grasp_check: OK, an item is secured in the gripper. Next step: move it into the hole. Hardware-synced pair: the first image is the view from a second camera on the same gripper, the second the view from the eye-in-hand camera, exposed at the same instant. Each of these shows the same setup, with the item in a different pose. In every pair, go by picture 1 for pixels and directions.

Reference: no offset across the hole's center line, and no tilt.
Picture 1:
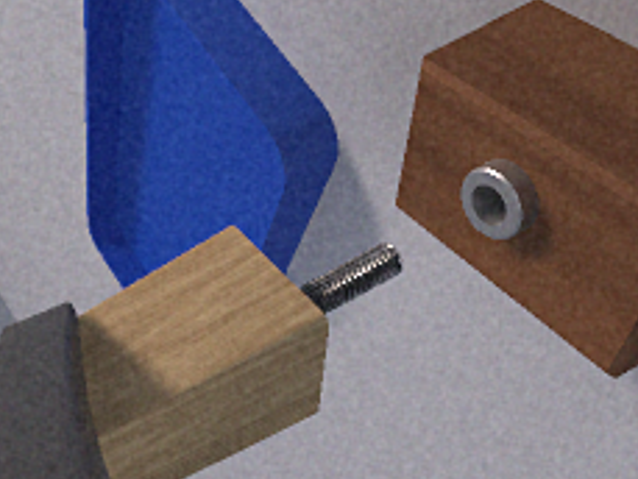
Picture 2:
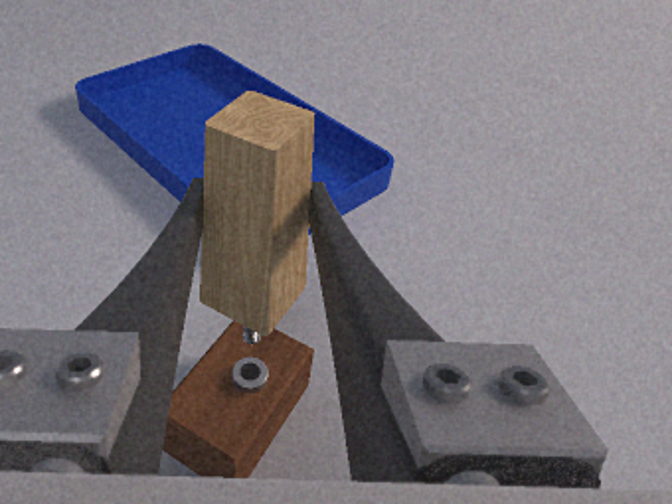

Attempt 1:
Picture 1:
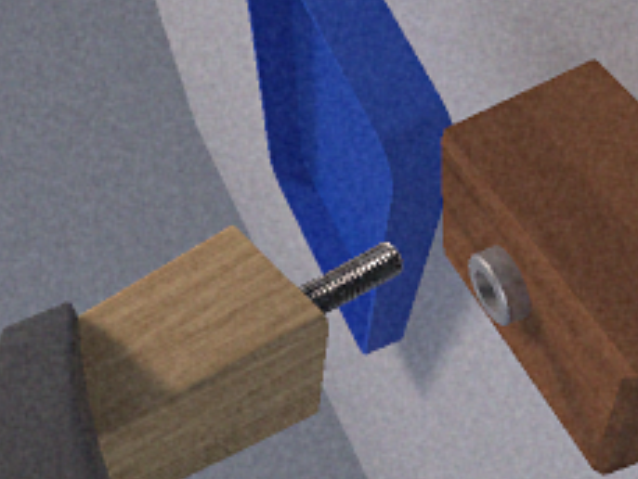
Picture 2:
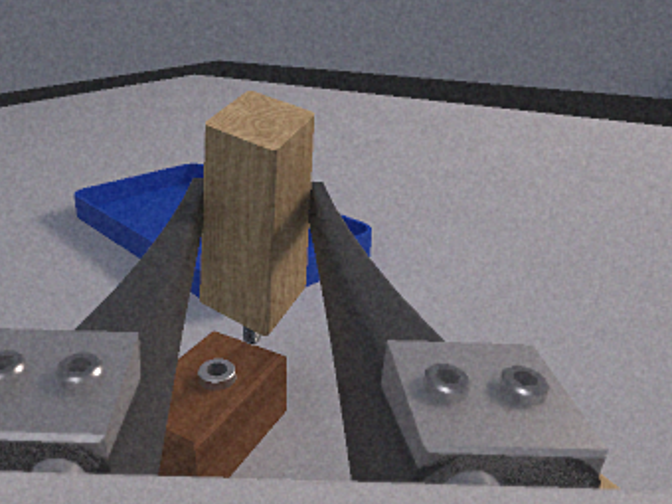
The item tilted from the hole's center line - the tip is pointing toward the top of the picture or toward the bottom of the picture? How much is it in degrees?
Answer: up, 5 degrees
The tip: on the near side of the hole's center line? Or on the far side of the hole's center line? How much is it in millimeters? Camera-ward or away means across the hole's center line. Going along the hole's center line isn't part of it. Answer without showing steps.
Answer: near side, 5.0 mm
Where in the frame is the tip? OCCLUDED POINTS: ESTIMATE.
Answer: x=391, y=258
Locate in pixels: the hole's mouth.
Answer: x=486, y=291
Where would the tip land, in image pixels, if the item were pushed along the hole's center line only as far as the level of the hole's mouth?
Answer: x=467, y=224

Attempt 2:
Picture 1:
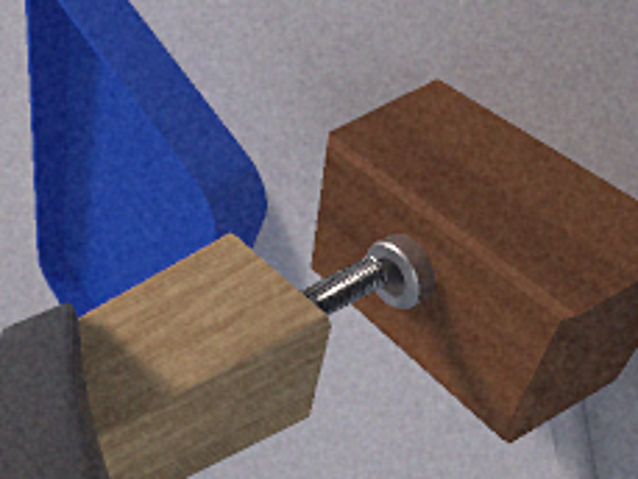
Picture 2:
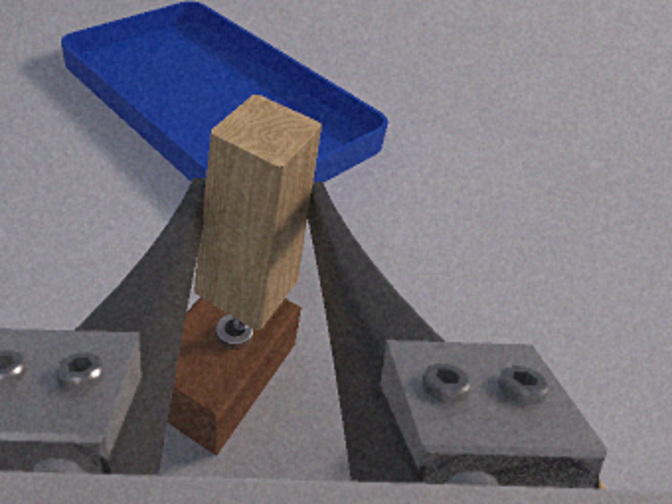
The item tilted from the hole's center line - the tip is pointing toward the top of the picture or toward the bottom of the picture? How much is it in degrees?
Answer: 0 degrees
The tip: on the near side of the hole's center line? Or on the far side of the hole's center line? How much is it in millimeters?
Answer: near side, 1.0 mm
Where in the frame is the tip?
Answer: x=374, y=271
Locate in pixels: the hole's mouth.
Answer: x=389, y=277
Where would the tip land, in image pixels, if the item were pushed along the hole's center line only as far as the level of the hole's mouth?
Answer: x=386, y=265

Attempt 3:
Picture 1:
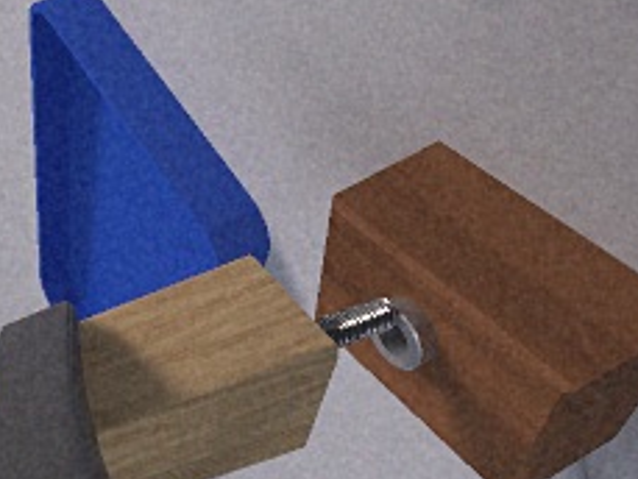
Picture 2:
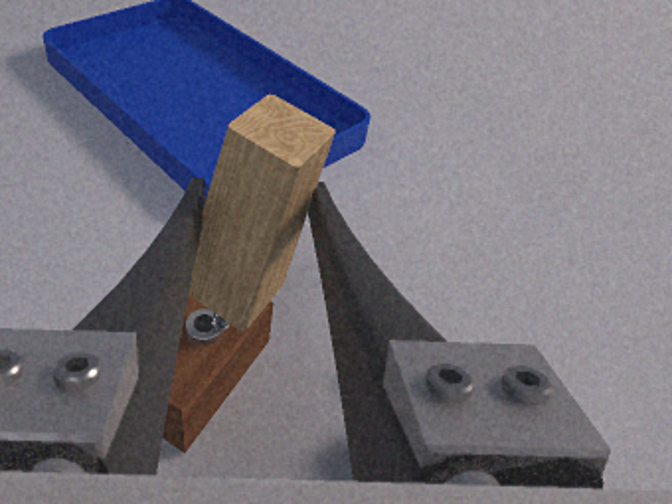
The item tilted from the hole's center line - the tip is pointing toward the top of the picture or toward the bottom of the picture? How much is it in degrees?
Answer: down, 7 degrees
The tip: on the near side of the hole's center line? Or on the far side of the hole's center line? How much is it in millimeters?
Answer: near side, 3.0 mm
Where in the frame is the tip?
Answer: x=384, y=313
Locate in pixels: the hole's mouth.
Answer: x=392, y=338
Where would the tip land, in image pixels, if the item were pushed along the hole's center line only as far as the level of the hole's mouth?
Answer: x=387, y=311
